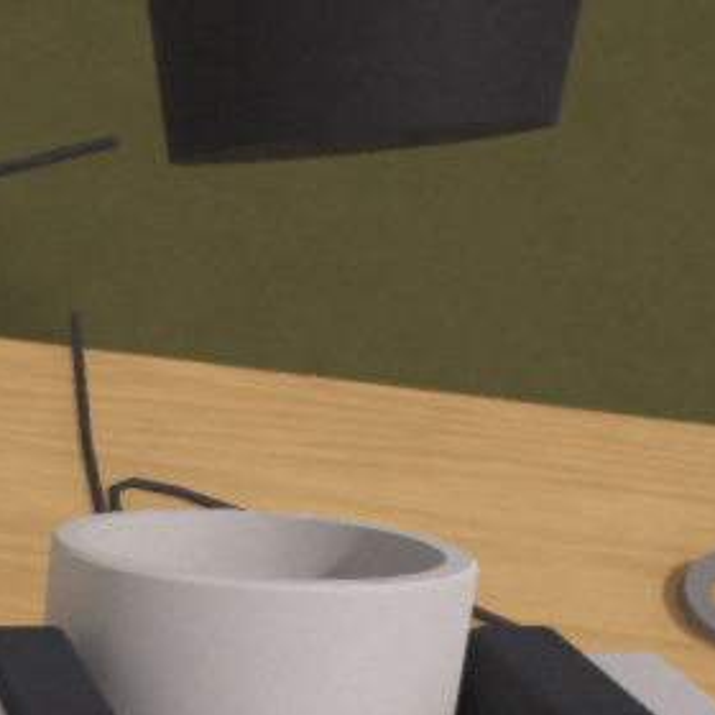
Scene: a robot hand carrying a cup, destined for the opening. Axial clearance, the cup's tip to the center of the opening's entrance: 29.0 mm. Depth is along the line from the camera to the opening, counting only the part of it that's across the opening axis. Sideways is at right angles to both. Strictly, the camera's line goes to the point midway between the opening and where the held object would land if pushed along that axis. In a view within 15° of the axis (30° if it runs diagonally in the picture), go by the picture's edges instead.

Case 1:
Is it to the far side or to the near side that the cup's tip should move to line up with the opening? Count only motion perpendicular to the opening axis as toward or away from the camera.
far side
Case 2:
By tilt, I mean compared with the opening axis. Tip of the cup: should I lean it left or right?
Left.
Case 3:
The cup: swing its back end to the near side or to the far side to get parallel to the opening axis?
near side
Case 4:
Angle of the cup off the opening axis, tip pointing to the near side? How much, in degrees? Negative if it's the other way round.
2
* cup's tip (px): x=354, y=145
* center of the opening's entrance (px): x=256, y=543
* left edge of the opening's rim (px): x=80, y=530
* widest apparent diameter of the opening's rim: 367 px
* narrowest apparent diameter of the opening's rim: 63 px
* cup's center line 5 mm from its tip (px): x=357, y=64
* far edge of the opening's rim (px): x=261, y=514
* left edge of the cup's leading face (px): x=169, y=163
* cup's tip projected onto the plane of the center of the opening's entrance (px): x=297, y=576
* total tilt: 6°
